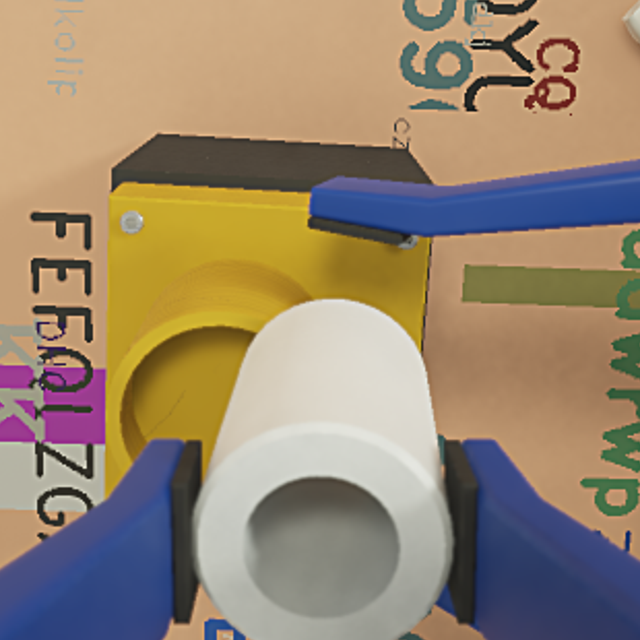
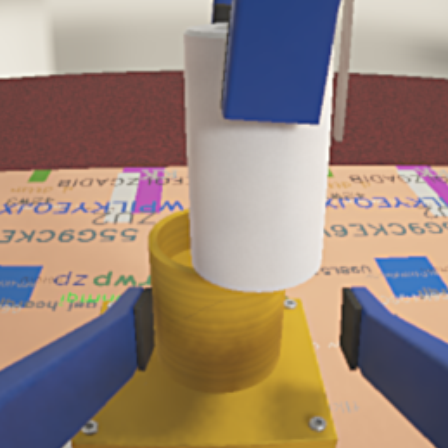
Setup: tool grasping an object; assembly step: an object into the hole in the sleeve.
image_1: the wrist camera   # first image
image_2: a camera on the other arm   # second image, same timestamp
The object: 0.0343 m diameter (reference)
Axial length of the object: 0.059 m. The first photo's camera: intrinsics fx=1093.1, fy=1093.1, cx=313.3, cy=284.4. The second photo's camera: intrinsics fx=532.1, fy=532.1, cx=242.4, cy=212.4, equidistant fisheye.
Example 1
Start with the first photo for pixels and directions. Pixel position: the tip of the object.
[333, 389]
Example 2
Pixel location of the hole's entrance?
[219, 421]
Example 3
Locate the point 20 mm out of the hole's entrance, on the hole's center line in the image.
[210, 463]
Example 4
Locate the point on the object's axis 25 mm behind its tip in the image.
[328, 444]
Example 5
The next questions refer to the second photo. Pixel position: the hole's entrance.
[218, 236]
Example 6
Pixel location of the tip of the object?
[256, 256]
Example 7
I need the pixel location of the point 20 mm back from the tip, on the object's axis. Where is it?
[257, 186]
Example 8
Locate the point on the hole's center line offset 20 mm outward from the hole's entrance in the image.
[219, 175]
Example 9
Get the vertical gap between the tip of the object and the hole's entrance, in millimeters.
5.5
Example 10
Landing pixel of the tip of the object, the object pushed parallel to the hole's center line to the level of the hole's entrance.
[255, 274]
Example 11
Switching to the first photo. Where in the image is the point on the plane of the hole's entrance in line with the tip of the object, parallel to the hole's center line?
[332, 380]
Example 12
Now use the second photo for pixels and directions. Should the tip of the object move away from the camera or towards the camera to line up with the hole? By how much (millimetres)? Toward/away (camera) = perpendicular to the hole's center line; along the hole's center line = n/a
20.0 mm away
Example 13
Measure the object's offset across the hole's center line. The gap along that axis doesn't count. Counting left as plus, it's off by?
-10.8 mm
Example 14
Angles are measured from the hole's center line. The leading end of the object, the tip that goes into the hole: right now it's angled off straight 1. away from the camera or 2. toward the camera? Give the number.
2
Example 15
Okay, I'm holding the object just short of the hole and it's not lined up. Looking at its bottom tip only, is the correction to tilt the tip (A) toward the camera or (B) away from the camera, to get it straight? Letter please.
B
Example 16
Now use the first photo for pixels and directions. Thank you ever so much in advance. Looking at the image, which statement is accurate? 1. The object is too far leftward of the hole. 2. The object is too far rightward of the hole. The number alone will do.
2
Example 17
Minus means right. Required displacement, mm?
20.4 mm
